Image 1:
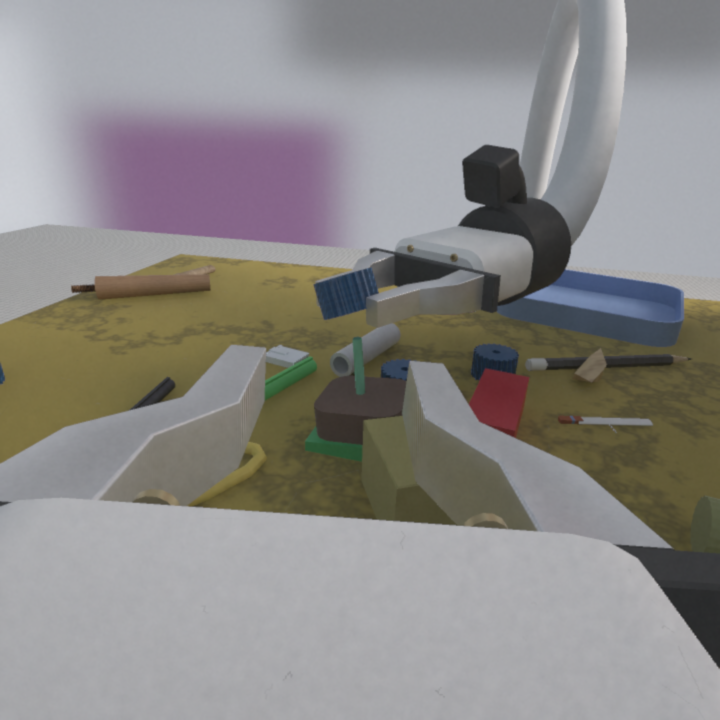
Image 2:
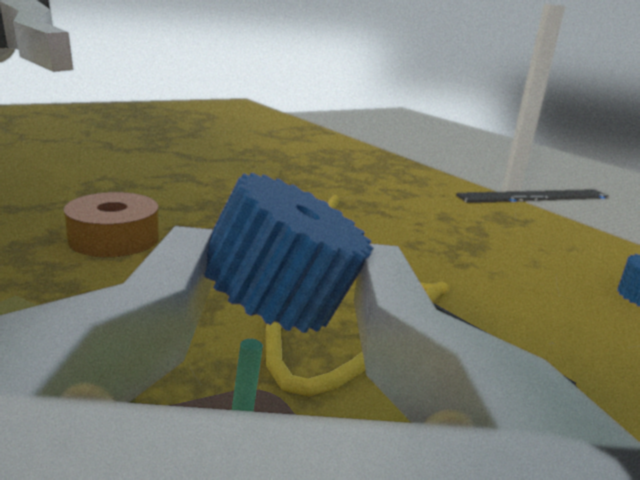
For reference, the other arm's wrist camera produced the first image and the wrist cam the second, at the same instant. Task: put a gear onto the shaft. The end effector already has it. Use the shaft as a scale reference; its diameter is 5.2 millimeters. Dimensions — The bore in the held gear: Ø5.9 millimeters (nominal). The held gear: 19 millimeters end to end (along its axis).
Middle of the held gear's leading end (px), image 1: x=352, y=311
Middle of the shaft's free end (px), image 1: x=357, y=338
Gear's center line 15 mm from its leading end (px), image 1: x=344, y=284
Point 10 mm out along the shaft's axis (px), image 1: x=355, y=320
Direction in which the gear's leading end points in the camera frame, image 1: [0.28, 0.95, 0.14]
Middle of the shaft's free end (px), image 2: x=251, y=343
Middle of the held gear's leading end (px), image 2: x=266, y=285
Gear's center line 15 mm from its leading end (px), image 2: x=298, y=229
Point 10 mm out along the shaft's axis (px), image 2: x=257, y=305
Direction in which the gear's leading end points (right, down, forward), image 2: [-0.48, 0.83, 0.30]
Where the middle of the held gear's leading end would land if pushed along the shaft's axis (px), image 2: x=258, y=343
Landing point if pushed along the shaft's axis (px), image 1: x=354, y=337

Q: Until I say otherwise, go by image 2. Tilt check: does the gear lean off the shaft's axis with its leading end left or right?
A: Left

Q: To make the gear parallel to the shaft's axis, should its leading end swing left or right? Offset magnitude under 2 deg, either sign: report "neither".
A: Right

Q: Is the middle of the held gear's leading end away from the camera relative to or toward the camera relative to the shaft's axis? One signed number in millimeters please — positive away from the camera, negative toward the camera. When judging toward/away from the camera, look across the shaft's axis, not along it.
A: 0

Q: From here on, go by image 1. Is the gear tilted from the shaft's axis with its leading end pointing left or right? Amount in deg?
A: Right, 13 deg
